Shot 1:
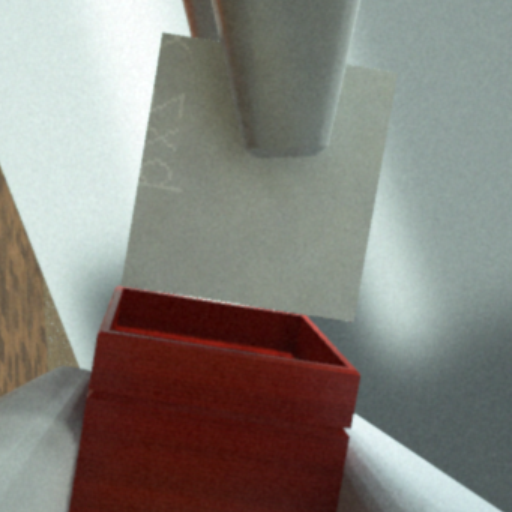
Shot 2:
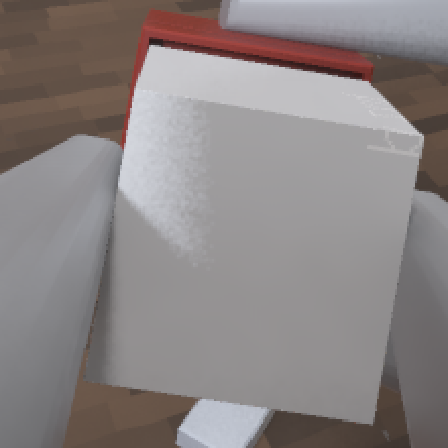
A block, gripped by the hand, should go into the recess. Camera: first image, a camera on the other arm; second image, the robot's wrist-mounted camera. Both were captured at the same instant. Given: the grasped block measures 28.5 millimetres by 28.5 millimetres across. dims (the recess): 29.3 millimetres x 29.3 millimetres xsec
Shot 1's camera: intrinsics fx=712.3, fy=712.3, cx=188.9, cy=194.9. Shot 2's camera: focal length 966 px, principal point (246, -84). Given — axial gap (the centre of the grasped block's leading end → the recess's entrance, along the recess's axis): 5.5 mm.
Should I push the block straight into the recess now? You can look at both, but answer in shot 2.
Yes. It's lined up and straight, so guide it straight in.
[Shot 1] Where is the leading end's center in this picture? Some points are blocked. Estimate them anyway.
(227, 283)
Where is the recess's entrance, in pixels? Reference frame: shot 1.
(220, 322)
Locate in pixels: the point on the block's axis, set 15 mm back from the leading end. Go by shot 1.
(245, 178)
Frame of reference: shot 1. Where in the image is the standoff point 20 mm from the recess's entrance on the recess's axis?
(243, 181)
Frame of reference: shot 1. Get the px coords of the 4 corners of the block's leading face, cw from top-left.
(131, 254), (306, 282), (353, 322), (120, 285)
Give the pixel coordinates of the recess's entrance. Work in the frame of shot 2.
(238, 162)
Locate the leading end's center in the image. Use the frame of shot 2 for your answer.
(239, 172)
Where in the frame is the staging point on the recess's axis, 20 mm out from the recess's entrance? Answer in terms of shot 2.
(245, 208)
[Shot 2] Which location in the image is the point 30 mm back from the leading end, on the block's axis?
(254, 256)
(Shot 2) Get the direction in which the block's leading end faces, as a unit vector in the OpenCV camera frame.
[-0.05, -0.01, 1.00]
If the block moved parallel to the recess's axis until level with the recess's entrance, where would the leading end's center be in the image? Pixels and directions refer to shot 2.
(238, 161)
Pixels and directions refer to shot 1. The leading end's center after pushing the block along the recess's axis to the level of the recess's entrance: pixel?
(221, 322)
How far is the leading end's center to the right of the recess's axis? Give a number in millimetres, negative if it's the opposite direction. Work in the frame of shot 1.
+0.2
